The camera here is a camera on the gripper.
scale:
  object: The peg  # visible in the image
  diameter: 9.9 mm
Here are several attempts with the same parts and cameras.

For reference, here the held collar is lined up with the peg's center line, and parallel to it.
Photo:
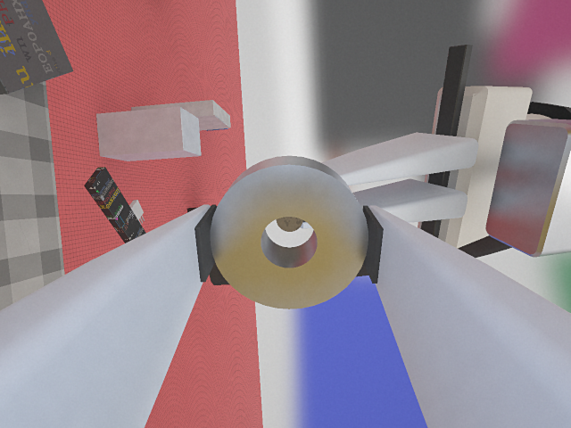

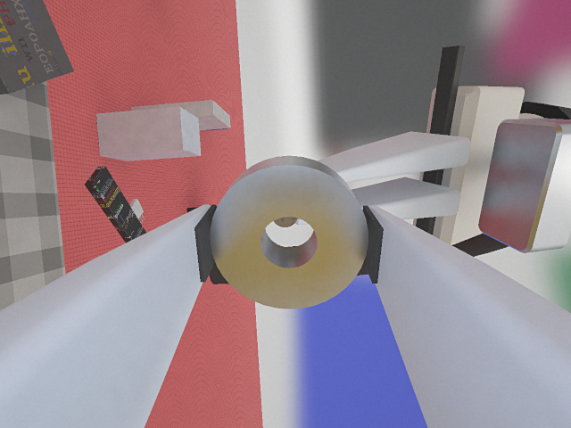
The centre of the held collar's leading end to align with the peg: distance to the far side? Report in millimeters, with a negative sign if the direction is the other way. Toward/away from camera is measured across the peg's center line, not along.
0.0

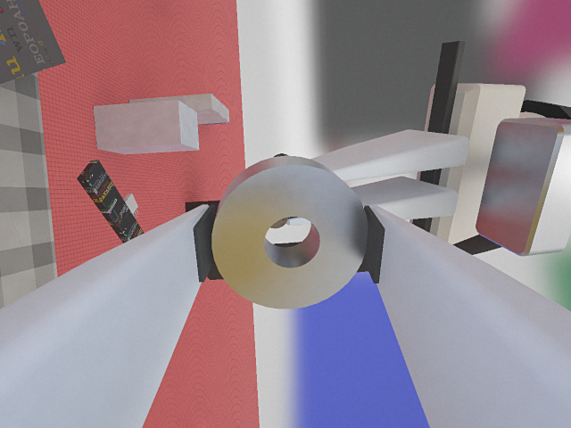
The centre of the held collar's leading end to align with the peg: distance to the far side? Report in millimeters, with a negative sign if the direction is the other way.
-1.0

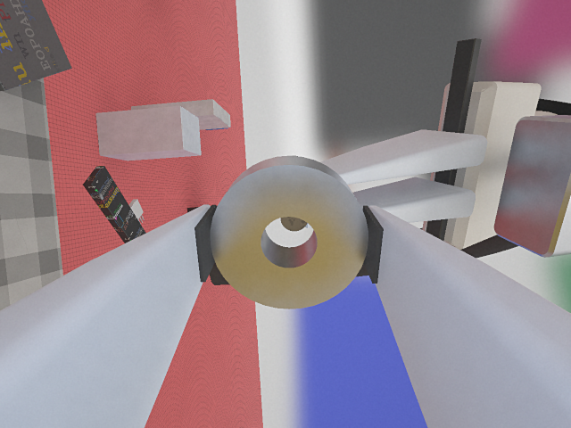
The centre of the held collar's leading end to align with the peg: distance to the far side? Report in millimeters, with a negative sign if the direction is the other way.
-2.0

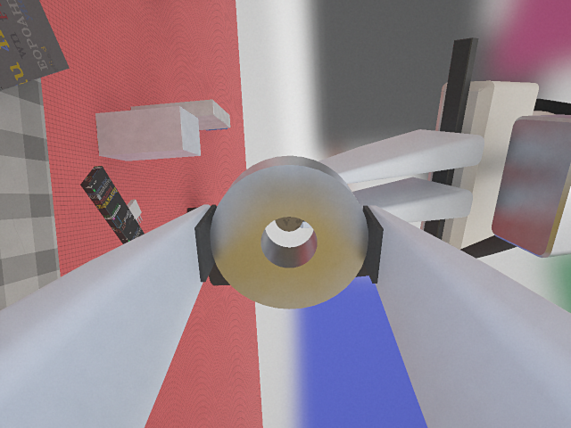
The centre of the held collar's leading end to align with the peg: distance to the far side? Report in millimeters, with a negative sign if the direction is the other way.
-2.2

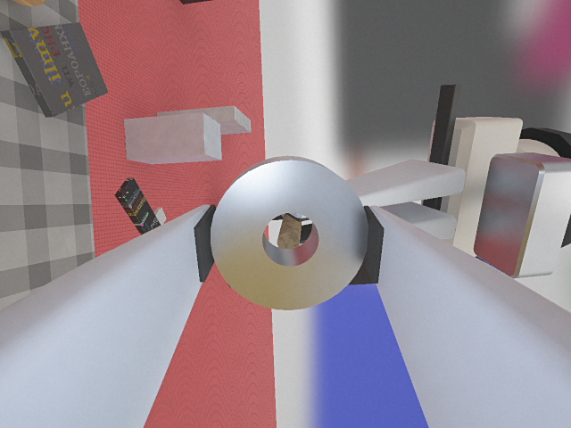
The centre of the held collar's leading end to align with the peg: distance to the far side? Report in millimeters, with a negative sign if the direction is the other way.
17.0

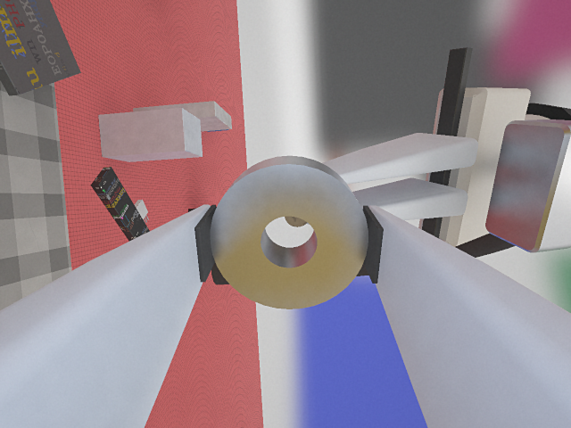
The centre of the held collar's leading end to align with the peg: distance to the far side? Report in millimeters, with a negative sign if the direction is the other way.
0.3
